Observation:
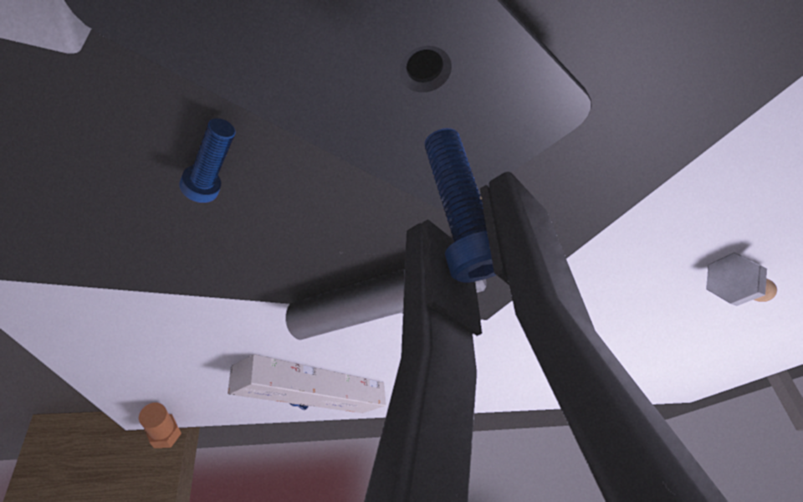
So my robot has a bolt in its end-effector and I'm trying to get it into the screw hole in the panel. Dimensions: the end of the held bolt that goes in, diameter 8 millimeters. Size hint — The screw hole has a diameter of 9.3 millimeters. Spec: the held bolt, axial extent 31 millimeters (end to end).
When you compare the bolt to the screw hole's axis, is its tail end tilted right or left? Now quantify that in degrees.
5° right
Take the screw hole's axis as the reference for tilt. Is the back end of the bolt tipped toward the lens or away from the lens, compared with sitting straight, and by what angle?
Away from the lens, 10°
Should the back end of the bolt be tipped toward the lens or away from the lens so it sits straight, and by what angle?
Toward the lens, 10°
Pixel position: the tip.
x=441, y=139
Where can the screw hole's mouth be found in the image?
x=425, y=70
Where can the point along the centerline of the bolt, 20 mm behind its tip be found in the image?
x=467, y=219
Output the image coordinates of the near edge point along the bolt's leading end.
x=439, y=128
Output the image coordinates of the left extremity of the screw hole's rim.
x=407, y=75
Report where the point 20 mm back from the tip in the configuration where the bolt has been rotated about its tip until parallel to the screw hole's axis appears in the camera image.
x=456, y=213
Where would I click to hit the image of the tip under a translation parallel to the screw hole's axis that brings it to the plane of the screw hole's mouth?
x=426, y=69
